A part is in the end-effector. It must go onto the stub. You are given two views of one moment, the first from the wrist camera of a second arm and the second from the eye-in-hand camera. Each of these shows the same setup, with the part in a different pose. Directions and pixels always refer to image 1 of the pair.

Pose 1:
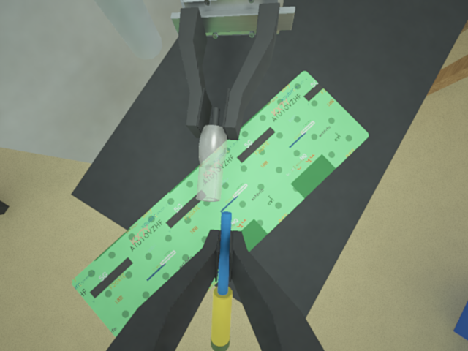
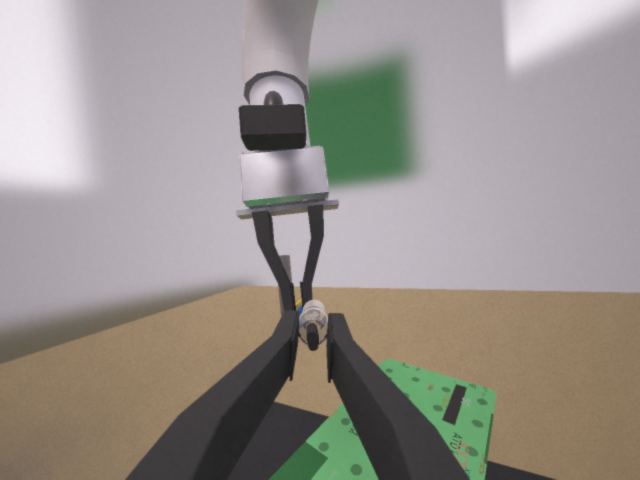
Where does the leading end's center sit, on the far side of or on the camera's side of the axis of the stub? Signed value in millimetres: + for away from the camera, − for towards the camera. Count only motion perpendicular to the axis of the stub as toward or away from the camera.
-9.0

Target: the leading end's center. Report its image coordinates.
(208, 199)

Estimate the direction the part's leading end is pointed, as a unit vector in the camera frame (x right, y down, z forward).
[-0.09, 1.00, 0.01]

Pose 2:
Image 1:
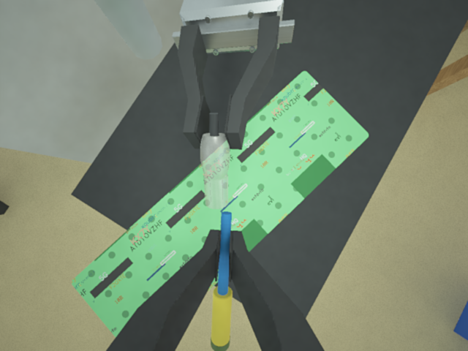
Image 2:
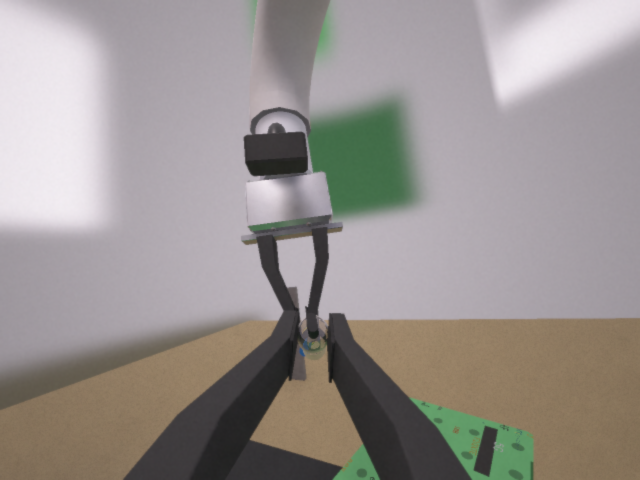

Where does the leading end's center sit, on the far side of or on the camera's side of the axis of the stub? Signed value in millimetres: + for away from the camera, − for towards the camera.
-2.4

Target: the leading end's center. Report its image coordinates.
(216, 202)

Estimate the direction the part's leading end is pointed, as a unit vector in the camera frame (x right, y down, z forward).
[-0.01, 0.91, 0.41]

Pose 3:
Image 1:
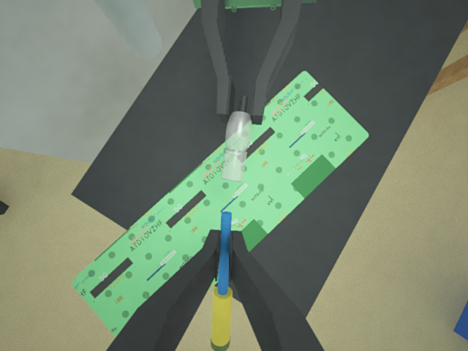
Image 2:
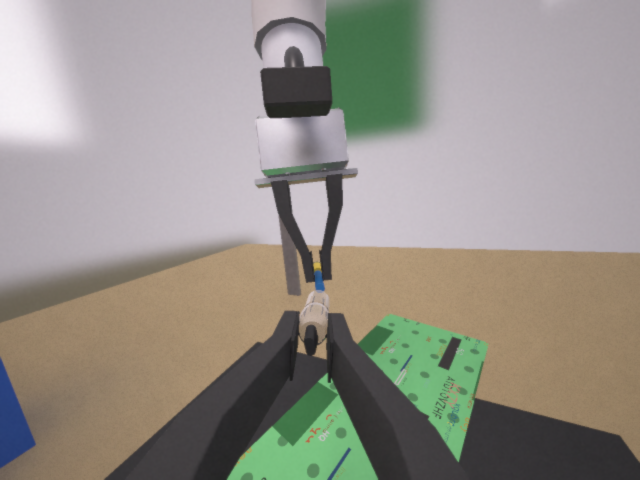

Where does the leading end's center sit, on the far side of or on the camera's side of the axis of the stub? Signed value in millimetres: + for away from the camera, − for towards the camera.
2.5

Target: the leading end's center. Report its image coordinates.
(231, 180)

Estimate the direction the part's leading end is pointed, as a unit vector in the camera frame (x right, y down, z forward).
[-0.15, 0.99, 0.03]
